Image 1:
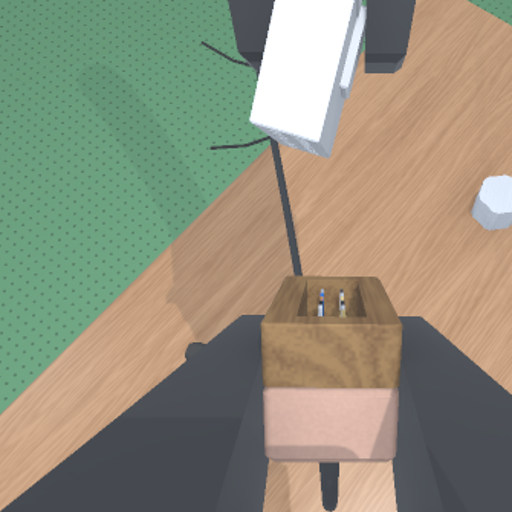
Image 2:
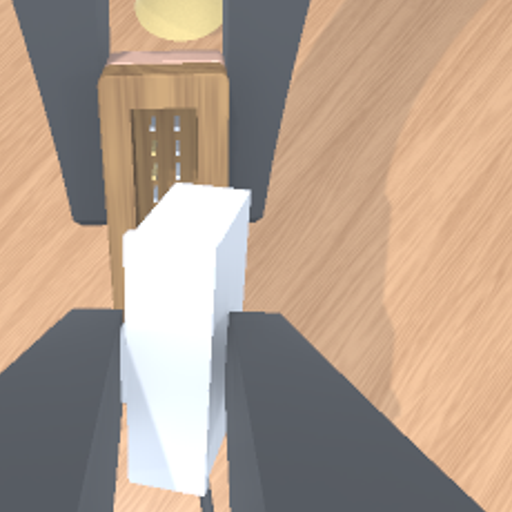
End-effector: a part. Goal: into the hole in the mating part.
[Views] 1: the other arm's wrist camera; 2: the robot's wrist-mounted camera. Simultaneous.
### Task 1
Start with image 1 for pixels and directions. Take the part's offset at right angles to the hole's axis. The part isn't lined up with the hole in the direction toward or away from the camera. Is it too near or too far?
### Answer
Too far
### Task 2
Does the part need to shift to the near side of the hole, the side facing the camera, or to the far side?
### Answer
near
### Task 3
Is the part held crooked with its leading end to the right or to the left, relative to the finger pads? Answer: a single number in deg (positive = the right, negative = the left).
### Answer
-15
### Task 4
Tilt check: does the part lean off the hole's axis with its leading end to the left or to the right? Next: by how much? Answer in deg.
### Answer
15 degrees left
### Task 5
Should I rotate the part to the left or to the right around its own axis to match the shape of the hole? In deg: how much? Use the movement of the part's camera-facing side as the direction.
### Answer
2 degrees right
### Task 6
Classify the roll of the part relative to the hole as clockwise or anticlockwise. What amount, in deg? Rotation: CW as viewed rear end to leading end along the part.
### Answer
2 degrees clockwise
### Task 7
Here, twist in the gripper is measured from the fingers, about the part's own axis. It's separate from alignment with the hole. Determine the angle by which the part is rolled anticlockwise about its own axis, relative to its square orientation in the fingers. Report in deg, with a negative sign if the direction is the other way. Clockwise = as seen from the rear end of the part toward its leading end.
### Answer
0
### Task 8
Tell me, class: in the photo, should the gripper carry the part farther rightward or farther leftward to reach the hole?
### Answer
It should carry it farther rightward.
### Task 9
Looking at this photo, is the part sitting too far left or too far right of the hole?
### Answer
It's sitting too far left.
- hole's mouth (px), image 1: (332, 295)
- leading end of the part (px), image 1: (296, 143)
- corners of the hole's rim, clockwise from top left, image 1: (306, 279), (357, 280), (367, 317), (296, 316)
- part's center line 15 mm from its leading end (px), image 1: (317, 55)
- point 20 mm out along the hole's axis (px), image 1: (333, 185)
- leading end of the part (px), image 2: (208, 301)
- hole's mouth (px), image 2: (167, 214)
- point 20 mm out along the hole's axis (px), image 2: (164, 258)
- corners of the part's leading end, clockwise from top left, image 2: (176, 181), (251, 189), (236, 405), (172, 394)
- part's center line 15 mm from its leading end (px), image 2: (183, 348)
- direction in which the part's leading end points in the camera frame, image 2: [0.26, -0.53, 0.80]
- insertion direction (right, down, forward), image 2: [0.01, -0.54, 0.84]
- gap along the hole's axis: 27 mm
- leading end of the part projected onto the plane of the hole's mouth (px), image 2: (204, 236)
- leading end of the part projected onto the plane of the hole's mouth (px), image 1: (298, 290)
